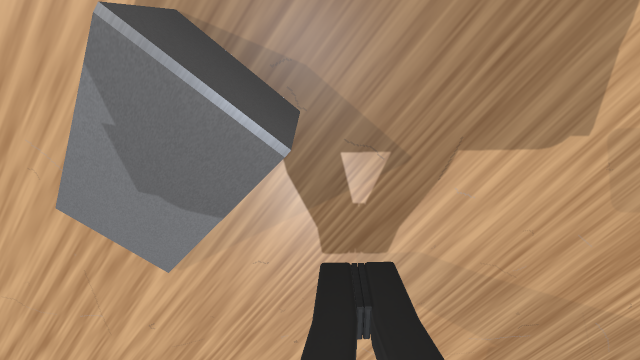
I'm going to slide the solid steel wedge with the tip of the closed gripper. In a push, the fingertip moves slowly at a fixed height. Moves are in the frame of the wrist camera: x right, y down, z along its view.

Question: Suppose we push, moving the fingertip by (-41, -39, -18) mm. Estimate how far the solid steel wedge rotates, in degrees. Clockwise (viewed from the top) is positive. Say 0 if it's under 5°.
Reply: -9

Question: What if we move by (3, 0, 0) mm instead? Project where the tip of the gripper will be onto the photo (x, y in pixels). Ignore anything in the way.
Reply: (367, 277)

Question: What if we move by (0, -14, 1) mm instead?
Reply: (356, 230)

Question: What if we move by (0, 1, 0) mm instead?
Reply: (356, 281)
